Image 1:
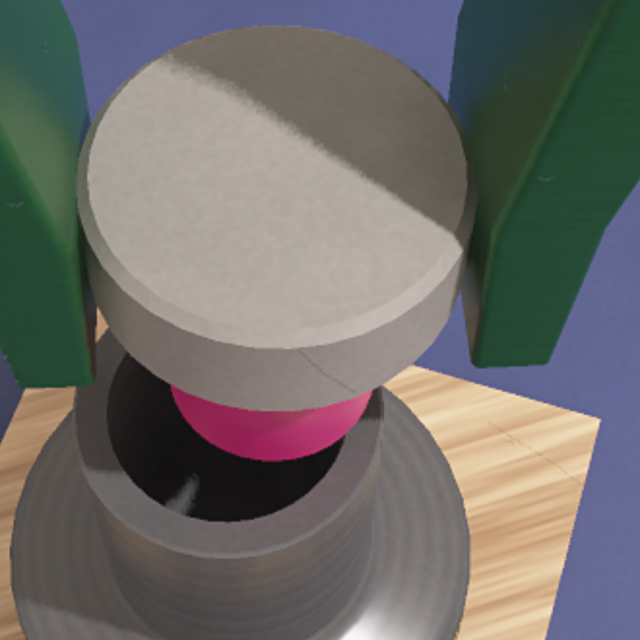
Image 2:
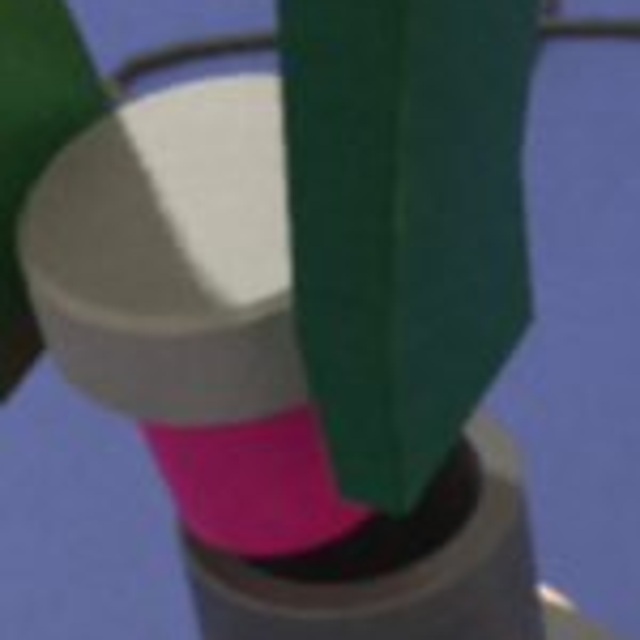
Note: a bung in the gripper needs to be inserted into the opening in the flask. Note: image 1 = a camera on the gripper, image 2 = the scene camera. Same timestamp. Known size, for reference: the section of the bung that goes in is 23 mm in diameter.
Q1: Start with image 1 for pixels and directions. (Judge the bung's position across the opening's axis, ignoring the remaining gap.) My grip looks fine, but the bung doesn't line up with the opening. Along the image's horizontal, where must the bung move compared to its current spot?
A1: To the left of it.
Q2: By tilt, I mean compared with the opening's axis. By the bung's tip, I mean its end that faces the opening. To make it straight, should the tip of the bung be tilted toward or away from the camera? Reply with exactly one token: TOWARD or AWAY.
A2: AWAY
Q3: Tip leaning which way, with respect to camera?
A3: Toward the camera.
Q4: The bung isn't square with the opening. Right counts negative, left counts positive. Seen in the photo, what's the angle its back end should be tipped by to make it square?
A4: 1.7°
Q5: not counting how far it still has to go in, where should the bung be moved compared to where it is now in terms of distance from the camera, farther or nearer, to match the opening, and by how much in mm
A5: nearer, 2.5 mm
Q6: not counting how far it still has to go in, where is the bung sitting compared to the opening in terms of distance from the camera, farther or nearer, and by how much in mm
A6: farther, 2.5 mm
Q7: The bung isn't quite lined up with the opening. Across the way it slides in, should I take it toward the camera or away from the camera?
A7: toward
